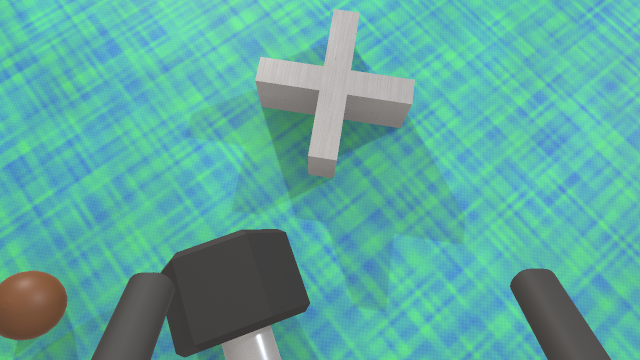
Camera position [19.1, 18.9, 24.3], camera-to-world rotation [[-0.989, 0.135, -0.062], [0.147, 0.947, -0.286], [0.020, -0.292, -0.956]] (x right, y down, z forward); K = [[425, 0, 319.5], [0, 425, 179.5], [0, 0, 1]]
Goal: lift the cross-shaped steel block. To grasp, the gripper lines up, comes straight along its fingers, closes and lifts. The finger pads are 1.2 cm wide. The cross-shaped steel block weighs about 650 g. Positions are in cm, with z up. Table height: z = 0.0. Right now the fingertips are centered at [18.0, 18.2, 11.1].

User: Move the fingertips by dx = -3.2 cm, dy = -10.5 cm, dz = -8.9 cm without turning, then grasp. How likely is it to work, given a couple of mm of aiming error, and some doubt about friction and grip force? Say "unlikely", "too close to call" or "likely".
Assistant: likely

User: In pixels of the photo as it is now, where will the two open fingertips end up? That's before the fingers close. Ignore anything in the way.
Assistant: [270, 97] and [444, 97]
